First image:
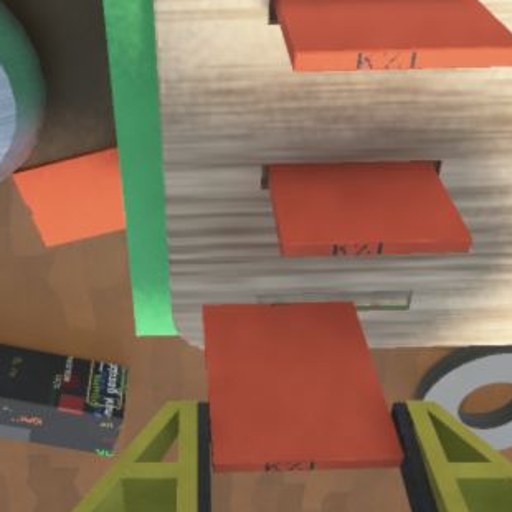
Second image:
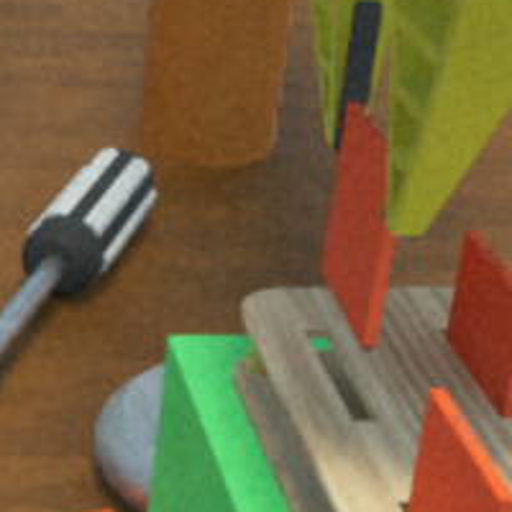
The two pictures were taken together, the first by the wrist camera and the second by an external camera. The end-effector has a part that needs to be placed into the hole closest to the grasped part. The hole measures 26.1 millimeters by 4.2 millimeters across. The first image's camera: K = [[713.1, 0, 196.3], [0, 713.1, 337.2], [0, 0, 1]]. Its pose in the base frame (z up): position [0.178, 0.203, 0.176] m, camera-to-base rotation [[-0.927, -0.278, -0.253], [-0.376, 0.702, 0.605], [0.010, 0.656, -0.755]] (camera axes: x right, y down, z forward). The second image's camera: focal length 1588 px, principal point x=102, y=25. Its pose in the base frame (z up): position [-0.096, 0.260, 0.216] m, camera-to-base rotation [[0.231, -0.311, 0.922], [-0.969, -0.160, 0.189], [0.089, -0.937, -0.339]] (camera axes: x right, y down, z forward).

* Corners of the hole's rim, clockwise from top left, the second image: x=303, y=330, x=328, y=330, x=380, y=421, x=353, y=421
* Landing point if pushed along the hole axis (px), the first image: x=274, y=286
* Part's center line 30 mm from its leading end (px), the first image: x=306, y=453
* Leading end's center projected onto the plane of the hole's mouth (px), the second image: x=341, y=339

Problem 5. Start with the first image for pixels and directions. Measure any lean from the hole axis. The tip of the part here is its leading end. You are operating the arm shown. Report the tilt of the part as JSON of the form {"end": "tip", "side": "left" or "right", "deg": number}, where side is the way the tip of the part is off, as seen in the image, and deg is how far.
{"end": "tip", "side": "left", "deg": 2}

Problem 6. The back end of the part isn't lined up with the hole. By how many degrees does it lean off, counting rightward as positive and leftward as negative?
+2°

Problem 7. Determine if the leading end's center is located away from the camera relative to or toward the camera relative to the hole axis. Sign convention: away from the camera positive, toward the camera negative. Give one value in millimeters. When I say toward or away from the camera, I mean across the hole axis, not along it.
-6
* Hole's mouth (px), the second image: x=340, y=373

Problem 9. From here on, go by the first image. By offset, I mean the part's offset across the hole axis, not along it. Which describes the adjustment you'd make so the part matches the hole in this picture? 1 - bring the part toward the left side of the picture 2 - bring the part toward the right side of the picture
2

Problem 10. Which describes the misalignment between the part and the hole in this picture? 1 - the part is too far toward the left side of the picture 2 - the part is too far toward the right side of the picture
1
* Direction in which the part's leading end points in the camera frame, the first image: [-0.04, -0.66, 0.75]
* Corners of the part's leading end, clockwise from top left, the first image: x=202, y=303, x=352, y=300, x=351, y=310, x=202, y=314
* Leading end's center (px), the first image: x=277, y=307
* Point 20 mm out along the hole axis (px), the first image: x=354, y=385
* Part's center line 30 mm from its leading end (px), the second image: x=374, y=145
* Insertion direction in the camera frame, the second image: [-0.09, 0.94, 0.34]
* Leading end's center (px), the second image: x=346, y=309
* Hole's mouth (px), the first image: x=333, y=301
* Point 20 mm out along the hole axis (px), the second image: x=358, y=262

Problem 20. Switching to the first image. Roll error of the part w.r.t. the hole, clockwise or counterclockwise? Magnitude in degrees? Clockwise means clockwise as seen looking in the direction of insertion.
Clockwise, 1 deg

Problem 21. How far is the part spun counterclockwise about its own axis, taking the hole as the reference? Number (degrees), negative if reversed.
-1

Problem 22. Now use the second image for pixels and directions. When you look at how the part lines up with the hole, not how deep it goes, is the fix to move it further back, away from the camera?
No

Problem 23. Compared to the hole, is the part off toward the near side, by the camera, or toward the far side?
Toward the far side, 11 mm.
